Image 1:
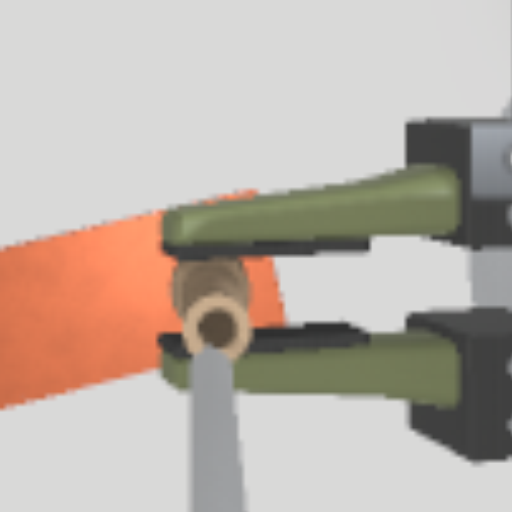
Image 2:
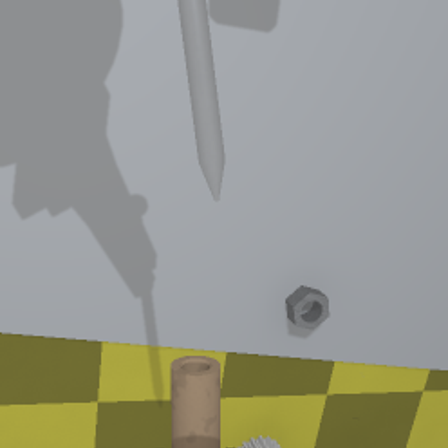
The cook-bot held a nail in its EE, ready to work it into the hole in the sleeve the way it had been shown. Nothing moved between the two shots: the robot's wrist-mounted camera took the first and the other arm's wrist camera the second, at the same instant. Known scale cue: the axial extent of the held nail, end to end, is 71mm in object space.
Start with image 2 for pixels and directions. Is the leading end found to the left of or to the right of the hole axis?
Right

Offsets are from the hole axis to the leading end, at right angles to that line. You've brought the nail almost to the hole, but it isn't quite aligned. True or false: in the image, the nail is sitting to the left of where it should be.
False
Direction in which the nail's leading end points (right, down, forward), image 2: [0.14, 0.98, 0.17]
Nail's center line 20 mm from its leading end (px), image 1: (214, 428)
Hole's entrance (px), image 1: (217, 330)

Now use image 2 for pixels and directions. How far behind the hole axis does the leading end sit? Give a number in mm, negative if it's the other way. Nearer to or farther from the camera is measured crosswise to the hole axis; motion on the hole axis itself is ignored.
2
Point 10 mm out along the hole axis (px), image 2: (195, 305)
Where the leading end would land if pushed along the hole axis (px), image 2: (216, 360)
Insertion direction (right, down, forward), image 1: [-0.02, 0.05, 1.00]
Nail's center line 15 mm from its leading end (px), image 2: (204, 102)
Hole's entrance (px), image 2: (195, 365)
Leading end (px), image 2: (216, 201)
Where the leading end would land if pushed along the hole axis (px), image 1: (203, 300)
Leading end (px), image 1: (209, 347)
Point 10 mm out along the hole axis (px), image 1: (219, 348)
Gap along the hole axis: 26 mm

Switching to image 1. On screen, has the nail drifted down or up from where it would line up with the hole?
Up

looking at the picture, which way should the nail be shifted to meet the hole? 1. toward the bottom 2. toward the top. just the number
1
